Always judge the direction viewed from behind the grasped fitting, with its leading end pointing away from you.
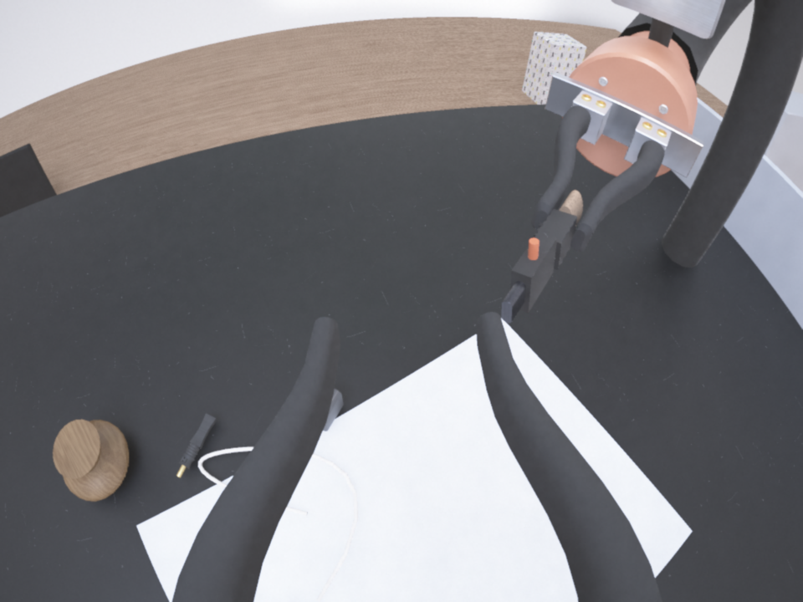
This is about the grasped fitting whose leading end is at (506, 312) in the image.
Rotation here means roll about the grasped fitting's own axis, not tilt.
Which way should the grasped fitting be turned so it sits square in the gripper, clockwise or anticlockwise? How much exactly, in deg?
12.2° anticlockwise
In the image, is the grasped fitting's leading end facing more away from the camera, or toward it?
toward
